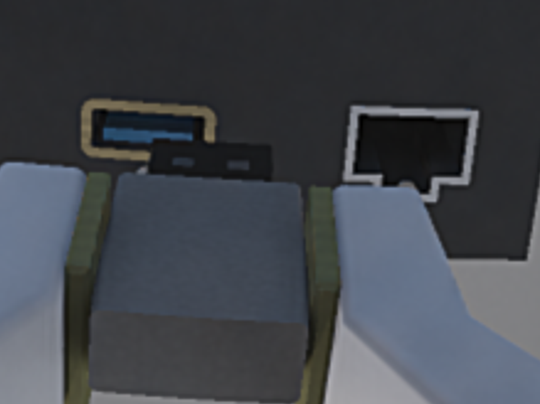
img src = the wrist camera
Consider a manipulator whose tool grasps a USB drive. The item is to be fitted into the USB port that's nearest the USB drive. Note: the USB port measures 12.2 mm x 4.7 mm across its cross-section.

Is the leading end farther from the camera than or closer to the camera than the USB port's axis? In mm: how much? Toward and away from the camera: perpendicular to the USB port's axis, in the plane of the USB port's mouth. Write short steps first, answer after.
Leading end at (211, 160), USB port at (147, 132)
Gap along the axis ≈ 8.8 mm
Pushed straight in, it lands at (213, 126)
Its miss has a component of 13.7 px closer to the camera
Scale that way ≈ 8.47 px/mm
Offset = 13.7 / 8.47 = 1.6 mm
Final answer: closer, 1.6 mm

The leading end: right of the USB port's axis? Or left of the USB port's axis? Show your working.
Leading end at (211, 160), USB port at (147, 132)
Gap along the axis ≈ 8.8 mm
Pushed straight in, it lands at (213, 126)
Its miss has a component of 64.4 px right
Scale that way ≈ 9.35 px/mm
Offset = 64.4 / 9.35 = 6.9 mm
Final answer: right

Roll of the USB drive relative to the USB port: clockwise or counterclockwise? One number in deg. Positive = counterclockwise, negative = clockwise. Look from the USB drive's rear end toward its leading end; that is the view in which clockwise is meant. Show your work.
Across its leading end, its midline runs from (151, 156) to (270, 164)
Matched to the USB port, that would run from (151, 156) to (270, 164)
So it's rolled about 0°
Final answer: 0

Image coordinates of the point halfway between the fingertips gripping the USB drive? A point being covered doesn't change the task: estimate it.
(204, 253)

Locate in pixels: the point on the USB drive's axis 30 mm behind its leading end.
(200, 314)

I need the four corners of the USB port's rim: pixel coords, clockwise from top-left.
(91, 107), (206, 115), (203, 155), (90, 147)

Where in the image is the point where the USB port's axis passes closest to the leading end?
(140, 166)
